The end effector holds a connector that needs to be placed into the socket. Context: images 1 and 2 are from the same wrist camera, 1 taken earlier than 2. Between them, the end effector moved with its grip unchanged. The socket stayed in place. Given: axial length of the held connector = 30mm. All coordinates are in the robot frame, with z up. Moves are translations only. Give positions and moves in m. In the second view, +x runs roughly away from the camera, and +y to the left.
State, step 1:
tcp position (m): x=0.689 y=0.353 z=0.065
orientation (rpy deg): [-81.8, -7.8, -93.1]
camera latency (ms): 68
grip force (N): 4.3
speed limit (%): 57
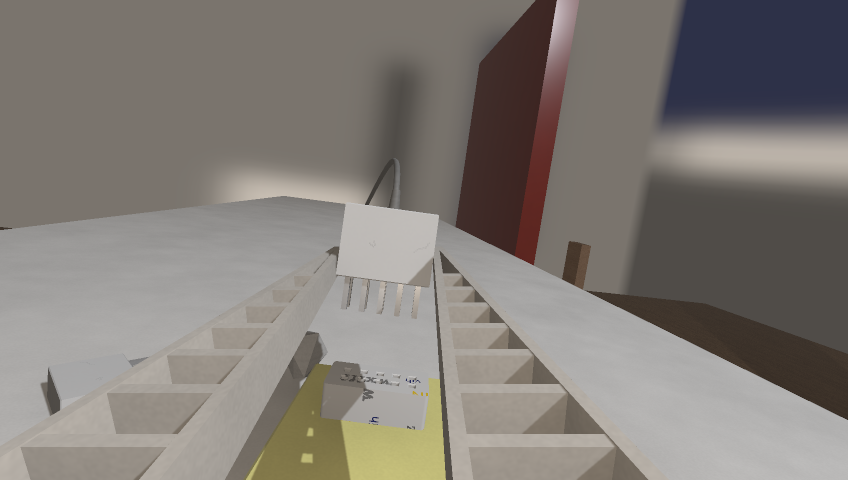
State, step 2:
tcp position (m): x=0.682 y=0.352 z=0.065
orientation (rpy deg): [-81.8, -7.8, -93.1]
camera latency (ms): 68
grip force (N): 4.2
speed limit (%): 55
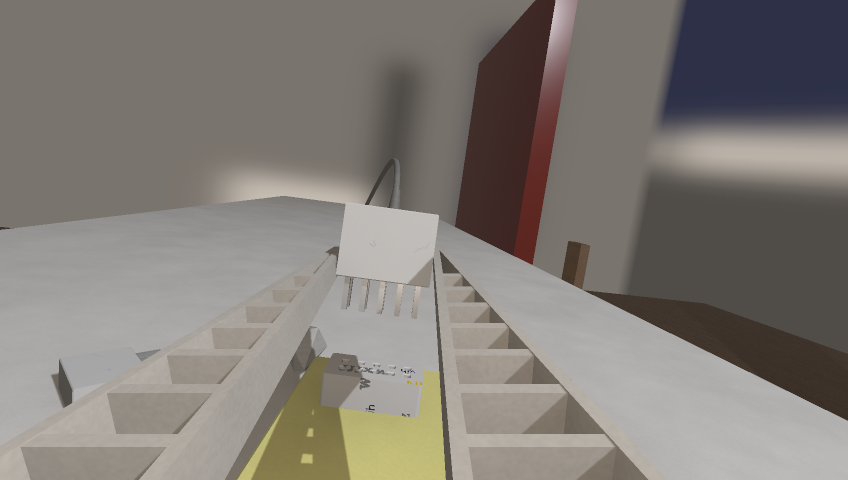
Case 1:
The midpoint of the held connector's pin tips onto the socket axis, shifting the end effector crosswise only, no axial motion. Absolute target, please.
x=0.690 y=0.351 z=0.065
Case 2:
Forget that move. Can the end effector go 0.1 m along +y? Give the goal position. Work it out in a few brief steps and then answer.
Now at x=0.682 y=0.352 z=0.065
Move by x=0.000 y=0.100 z=0.000
x: 0.682 + 0.000 = 0.682
y: 0.352 + 0.100 = 0.452
z: 0.065 + 0.000 = 0.065
Final answer: x=0.682 y=0.452 z=0.065
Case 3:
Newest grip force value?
4.2 N
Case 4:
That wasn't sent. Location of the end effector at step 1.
x=0.689 y=0.353 z=0.065
